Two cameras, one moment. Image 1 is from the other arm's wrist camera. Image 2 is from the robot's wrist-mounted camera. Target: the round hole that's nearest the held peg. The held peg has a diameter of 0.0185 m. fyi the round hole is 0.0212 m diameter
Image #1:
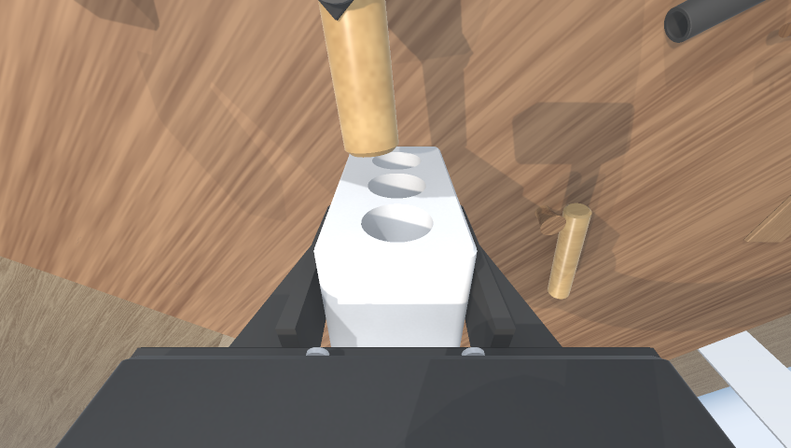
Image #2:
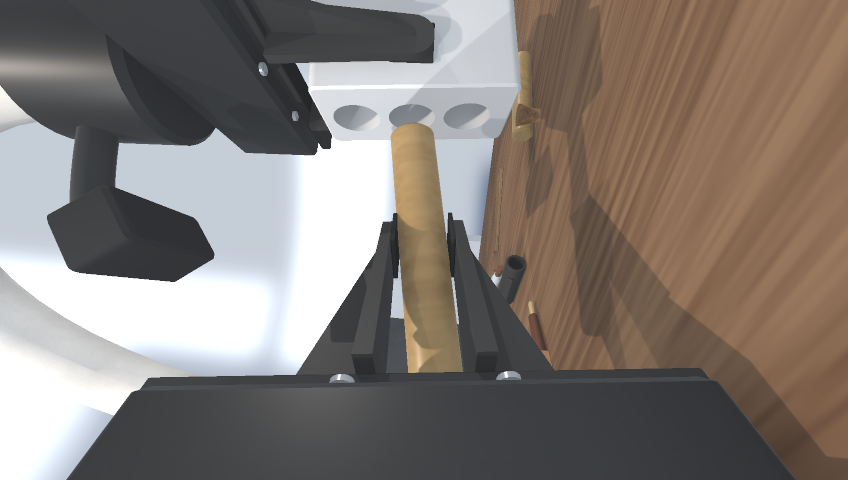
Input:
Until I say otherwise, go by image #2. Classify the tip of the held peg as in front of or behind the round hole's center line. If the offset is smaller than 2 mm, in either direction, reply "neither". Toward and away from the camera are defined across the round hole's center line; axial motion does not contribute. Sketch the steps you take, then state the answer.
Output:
Image #2: tip at (411, 133), round hole at (411, 118)
Image #1: tip at (372, 151), round hole at (396, 184)
Let g be the gap along the axis, d the offset away from image #2's camera, and s the offset to the right in image #2
s ≈ -0.1 mm
In image #2 it looks 6.2 mm out along the axis: 0.85 g + 0.53 d = 6.2
In image #1 it looks -8.4 mm across the axis (right is positive): 1.0 d + 0.03 s = -8.4
Solving: g = 12.5 mm, d = -8.4 mm
Answer: in front
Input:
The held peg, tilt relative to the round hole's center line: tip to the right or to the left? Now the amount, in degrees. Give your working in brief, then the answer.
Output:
Tip at (411, 133)
50 mm back along its center line: (423, 245)
If it were straight, that would be at (413, 249)
The difference has a component of 9.7 px to the right
At about 2.57 px/mm, that's 9.7 / 2.57 = 3.8 mm
Its tail end leans asin(3.8 / 50) = 4° that way, so its tip points to the left
Answer: 4° left
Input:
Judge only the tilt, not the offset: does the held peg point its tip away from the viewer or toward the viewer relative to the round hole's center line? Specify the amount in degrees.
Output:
6° away
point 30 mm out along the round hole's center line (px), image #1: (397, 97)
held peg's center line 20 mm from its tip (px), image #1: (363, 87)
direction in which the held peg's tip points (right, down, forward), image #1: [0.10, 0.88, 0.46]
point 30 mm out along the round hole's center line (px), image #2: (412, 179)
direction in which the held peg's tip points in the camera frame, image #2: [-0.10, -0.95, 0.29]
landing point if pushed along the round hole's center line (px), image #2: (411, 107)
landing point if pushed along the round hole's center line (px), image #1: (373, 184)
